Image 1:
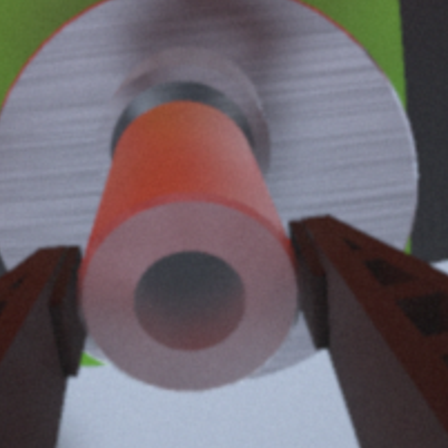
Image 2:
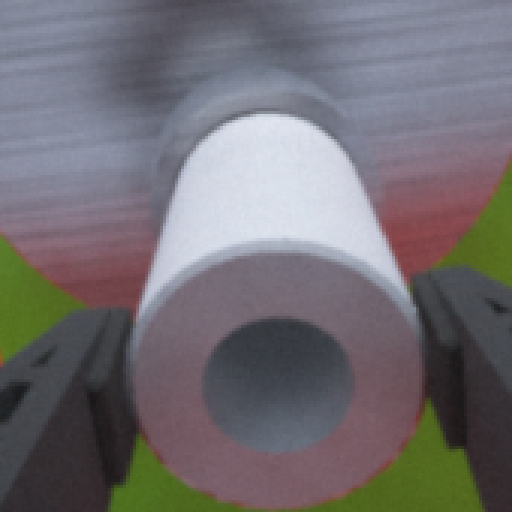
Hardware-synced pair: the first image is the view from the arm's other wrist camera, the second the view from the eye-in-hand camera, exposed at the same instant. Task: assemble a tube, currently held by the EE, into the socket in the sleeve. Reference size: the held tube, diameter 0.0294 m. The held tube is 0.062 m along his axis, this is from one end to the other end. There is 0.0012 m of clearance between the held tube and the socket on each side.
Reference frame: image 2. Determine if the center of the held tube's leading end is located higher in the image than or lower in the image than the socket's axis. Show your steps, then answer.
Tip at [268, 207], socket at [267, 206]
Gap along the axis ≈ 7.5 mm
Pushed straight in, it lands at [265, 195]
Its miss has a component of 10.5 px up in the image
Scale that way ≈ 5.96 px/mm
Offset = 10.5 / 5.96 = 1.8 mm
So: Higher

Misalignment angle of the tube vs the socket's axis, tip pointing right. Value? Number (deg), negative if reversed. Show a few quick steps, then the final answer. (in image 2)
Tip at [268, 207]
50 mm back along its center line: [275, 337]
If it were straight, that would be at [300, 328]
The difference has a component of 24.9 px left
At about 9.42 px/mm, that's 24.9 / 9.42 = 2.6 mm
Its back end leans asin(2.6 / 50) = 3° that way, so its tip points right
So: 3
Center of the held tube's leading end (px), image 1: [182, 170]
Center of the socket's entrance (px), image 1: [182, 152]
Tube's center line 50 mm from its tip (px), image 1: [188, 266]
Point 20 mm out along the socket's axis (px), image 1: [178, 180]
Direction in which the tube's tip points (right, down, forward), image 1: [0.00, -0.16, 0.99]
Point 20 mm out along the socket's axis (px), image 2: [276, 242]
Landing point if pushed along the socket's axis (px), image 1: [184, 160]
